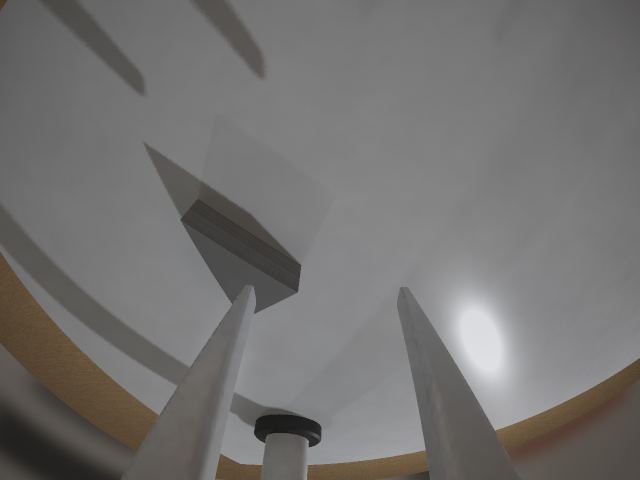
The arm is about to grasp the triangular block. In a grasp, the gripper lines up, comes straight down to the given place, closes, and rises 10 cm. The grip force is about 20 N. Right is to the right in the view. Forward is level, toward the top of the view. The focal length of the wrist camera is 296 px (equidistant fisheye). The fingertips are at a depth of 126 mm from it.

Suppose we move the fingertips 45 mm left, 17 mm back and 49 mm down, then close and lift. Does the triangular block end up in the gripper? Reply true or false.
true

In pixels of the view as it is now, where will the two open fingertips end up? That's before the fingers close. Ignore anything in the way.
(205, 256) and (304, 258)

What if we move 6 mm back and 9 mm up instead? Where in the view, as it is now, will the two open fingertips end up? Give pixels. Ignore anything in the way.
(254, 316) and (400, 318)

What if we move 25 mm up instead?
(242, 337) and (409, 340)

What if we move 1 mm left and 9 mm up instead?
(247, 308) and (398, 310)

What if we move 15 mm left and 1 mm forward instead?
(222, 290) and (364, 294)

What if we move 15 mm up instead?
(247, 319) and (404, 321)

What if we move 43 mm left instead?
(169, 288) and (299, 294)

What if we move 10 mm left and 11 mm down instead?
(239, 277) and (373, 279)
